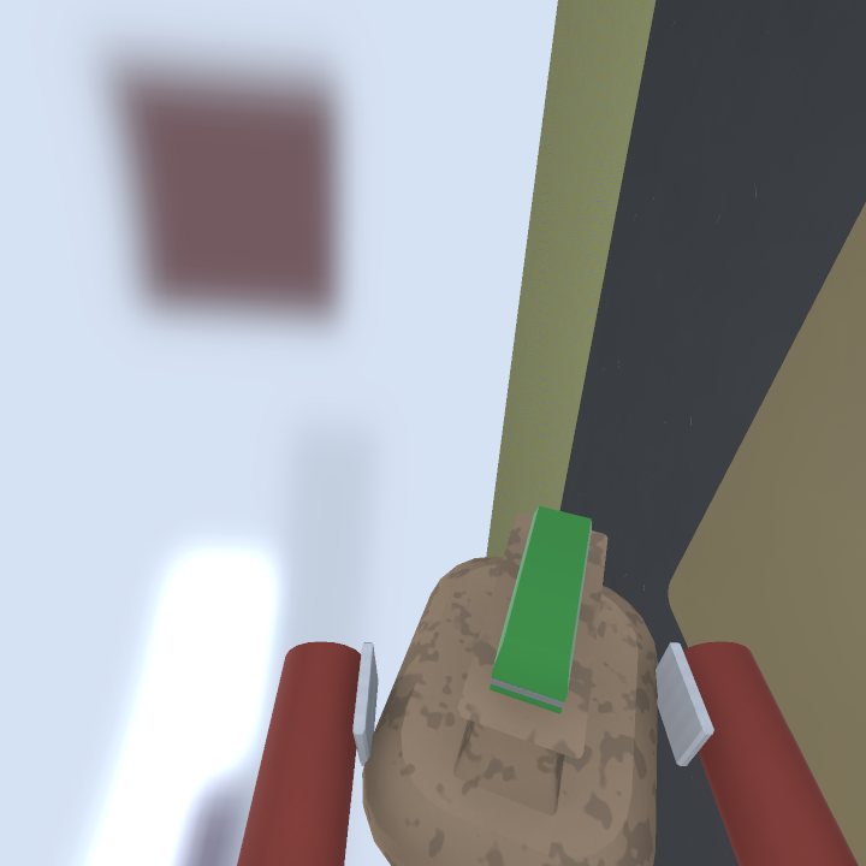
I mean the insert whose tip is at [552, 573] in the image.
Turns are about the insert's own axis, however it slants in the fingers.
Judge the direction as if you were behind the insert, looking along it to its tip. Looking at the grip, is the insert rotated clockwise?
no
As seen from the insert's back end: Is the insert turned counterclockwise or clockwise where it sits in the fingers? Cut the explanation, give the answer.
counterclockwise
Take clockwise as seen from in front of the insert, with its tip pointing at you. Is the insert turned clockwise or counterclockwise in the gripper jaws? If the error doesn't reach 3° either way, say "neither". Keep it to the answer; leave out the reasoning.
clockwise
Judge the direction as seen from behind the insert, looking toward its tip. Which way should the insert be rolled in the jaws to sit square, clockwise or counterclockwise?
clockwise
